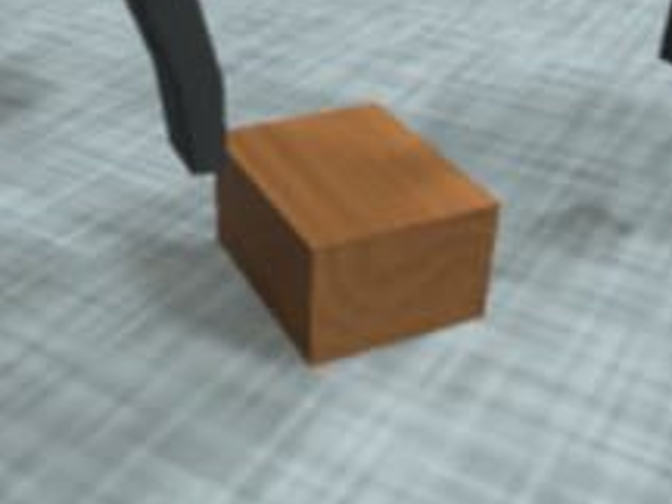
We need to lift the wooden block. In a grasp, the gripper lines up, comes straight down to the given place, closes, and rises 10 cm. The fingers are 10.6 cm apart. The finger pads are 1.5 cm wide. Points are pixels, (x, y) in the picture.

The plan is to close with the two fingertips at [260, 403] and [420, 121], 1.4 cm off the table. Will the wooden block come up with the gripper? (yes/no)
yes
